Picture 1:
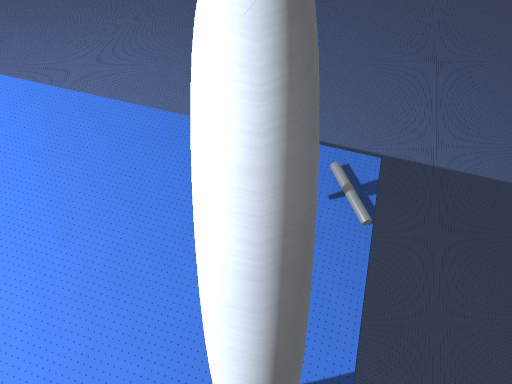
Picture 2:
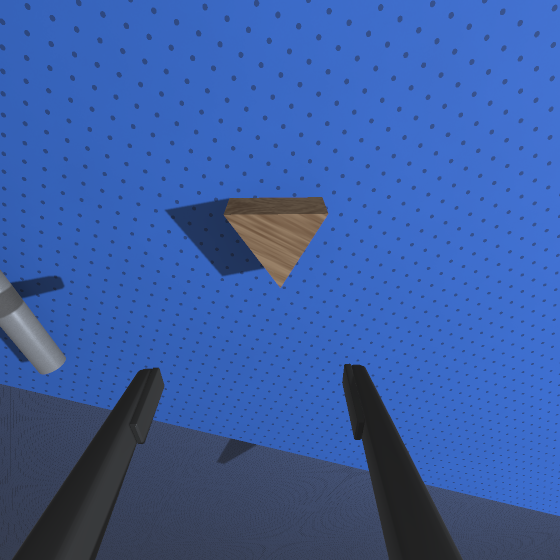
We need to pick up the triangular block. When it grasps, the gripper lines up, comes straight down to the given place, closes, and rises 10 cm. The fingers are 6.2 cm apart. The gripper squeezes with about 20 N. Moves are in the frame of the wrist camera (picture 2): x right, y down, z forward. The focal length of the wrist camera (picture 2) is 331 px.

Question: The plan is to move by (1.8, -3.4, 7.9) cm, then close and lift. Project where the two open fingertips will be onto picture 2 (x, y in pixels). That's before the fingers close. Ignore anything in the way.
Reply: (242, 278) and (348, 276)

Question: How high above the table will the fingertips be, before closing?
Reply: 3.0 cm

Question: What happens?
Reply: The fingers miss it, and close on air.
